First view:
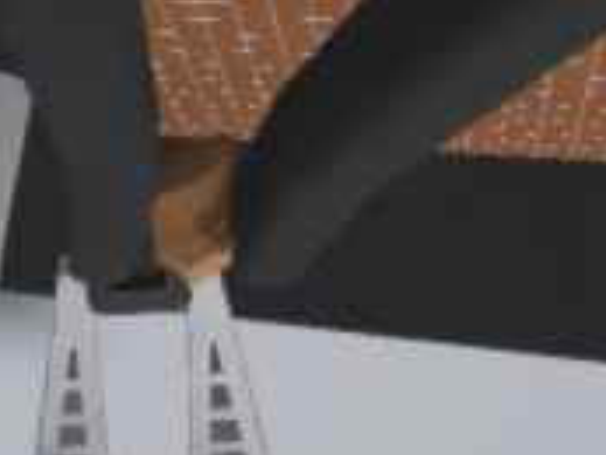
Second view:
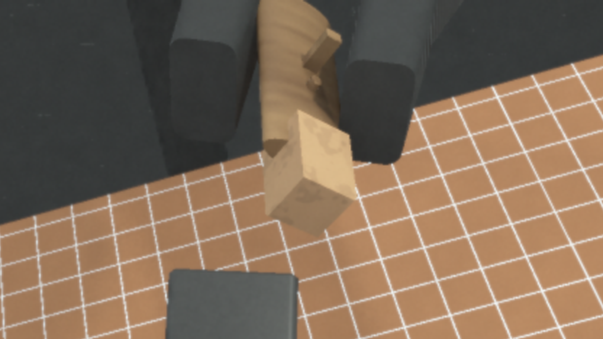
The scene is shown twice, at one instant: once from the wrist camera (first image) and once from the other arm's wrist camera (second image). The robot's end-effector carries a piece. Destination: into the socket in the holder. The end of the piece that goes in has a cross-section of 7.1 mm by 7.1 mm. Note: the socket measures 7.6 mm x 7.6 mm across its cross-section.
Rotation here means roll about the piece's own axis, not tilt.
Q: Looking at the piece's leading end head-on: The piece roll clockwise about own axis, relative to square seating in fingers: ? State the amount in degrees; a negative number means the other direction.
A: 32

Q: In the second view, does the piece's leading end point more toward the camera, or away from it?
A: Toward

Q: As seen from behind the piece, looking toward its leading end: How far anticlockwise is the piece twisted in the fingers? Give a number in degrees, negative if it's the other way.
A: 32

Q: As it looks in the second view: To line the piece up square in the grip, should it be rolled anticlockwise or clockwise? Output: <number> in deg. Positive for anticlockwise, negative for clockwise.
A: 32

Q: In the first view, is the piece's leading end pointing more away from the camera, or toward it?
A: Away
